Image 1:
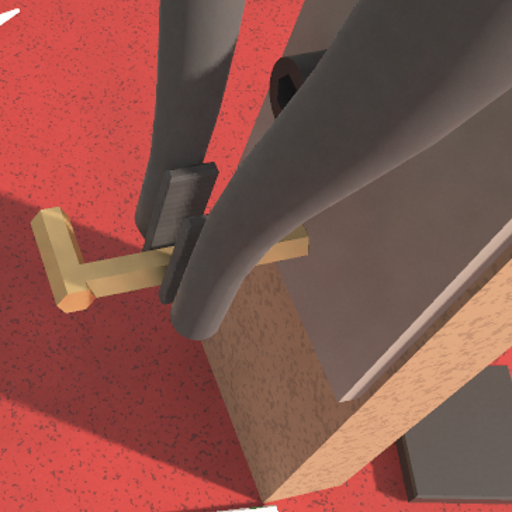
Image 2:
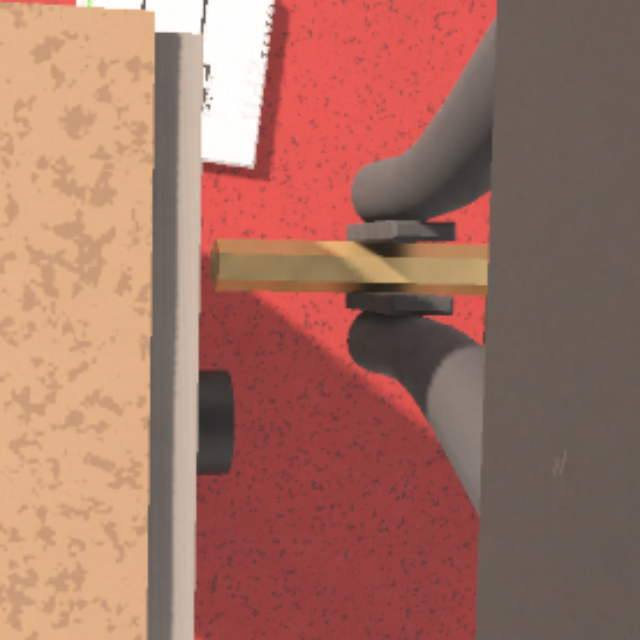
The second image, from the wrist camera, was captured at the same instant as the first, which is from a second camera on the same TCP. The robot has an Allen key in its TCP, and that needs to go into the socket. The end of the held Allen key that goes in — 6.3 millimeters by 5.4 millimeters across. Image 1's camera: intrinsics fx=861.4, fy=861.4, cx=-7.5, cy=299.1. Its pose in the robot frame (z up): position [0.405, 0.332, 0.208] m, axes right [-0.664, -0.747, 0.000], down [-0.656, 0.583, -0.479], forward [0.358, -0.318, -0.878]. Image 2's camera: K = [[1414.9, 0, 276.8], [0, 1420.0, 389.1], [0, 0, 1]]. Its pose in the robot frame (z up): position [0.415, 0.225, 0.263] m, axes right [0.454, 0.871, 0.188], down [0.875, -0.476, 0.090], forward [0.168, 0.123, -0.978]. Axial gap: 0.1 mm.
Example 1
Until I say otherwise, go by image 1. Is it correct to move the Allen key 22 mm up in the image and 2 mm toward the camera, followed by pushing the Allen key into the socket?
No. Turn the Allen key 4 deg clockwise, as seen from its back end. Then make that move, and push it straight in.
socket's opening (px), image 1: (286, 95)
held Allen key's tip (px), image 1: (301, 238)
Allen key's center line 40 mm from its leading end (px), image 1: (57, 287)
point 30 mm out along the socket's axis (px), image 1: (99, 129)
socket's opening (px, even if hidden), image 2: (226, 422)
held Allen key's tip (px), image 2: (212, 264)
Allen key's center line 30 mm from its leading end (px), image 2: (451, 269)
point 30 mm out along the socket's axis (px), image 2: (482, 422)
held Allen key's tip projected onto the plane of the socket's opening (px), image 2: (211, 264)
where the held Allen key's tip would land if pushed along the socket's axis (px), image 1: (302, 238)
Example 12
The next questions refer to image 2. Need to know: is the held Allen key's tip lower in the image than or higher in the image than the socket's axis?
higher
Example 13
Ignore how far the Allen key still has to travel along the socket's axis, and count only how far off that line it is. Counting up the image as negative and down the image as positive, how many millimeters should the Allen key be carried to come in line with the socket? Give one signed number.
+18 mm
